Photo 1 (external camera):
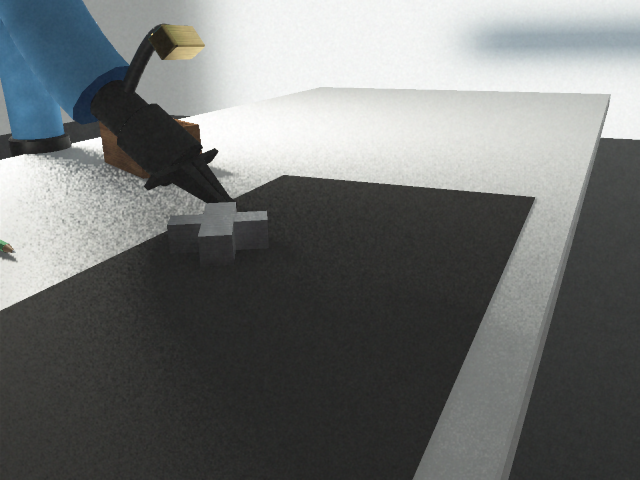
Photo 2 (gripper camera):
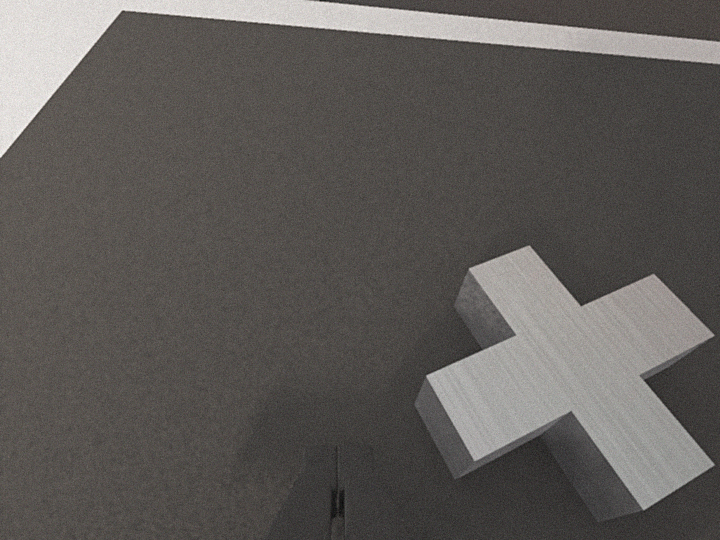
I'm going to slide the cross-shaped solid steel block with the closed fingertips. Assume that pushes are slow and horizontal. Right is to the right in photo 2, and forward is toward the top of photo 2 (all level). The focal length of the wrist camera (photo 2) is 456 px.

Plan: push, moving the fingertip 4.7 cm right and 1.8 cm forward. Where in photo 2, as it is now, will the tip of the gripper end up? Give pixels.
(486, 401)

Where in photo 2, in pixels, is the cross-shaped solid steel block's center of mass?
(560, 370)

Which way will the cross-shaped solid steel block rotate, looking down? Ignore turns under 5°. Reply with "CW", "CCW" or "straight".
straight

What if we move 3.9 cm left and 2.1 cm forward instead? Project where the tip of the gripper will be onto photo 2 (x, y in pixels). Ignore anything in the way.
(218, 387)
